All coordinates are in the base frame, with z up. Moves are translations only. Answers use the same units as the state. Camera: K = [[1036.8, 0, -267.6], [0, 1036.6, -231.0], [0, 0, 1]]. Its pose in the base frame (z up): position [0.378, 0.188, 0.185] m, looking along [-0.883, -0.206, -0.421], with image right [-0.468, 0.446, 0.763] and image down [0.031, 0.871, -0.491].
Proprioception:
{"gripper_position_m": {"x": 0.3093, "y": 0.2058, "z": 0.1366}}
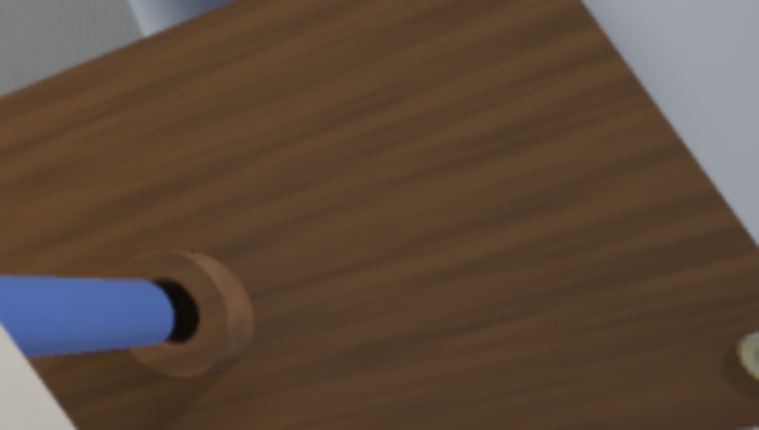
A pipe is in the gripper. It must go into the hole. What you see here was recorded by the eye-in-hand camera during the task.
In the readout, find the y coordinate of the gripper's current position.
0.2058
